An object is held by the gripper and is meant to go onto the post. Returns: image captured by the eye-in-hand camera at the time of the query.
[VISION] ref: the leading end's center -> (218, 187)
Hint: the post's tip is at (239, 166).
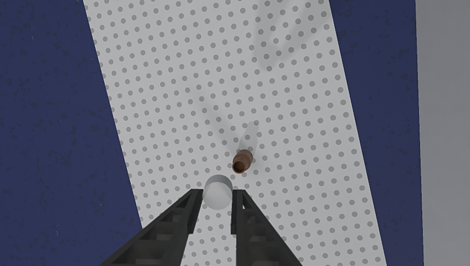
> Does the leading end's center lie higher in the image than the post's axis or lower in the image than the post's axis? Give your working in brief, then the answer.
Leading end at (218, 187), post at (239, 166)
Gap along the axis ≈ 82.4 mm
Pushed straight on, it lands at (236, 161)
Its miss has a component of 4.9 px up in the image
Scale that way ≈ 1.14 px/mm
Offset = 4.9 / 1.14 = 4.3 mm
Answer: Higher
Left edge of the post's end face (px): (232, 166)
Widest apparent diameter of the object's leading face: 28 px
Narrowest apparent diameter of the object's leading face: 26 px
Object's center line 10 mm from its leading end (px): (217, 194)
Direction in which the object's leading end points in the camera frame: [0.01, -0.20, 0.98]
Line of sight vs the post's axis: 13 degrees
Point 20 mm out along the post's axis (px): (236, 171)
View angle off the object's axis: 23 degrees
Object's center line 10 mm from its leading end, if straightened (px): (215, 192)
